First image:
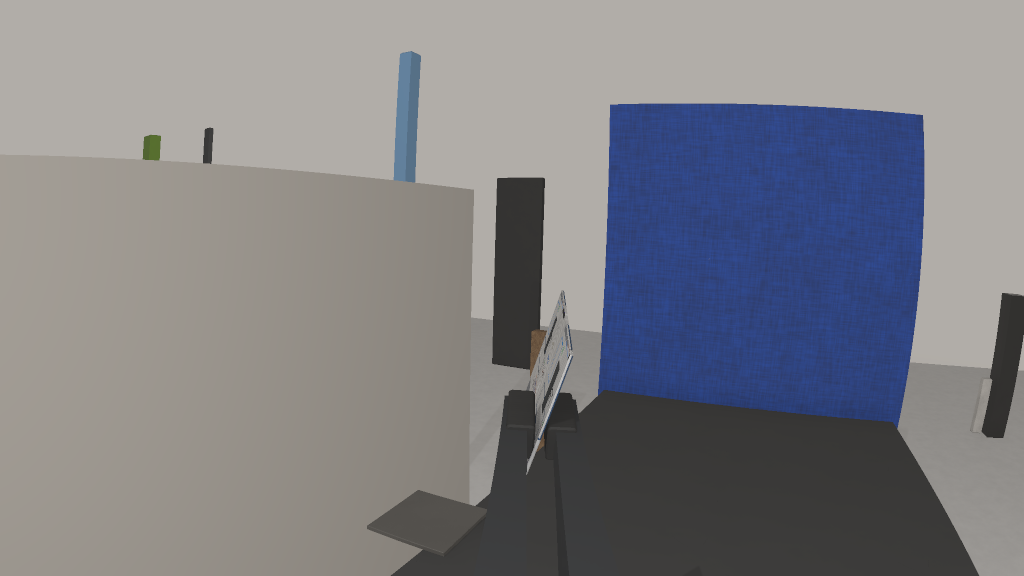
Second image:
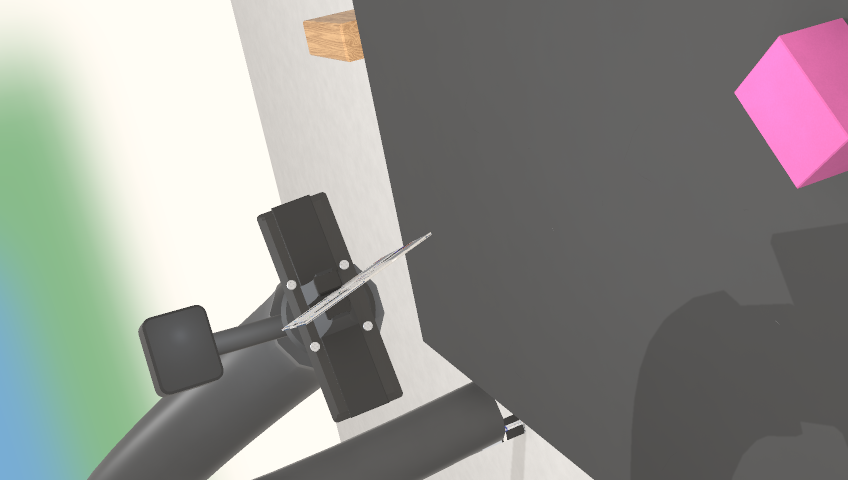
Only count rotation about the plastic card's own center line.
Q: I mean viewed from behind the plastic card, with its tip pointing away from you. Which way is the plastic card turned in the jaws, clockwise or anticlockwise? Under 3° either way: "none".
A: clockwise
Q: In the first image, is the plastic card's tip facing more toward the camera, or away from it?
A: away
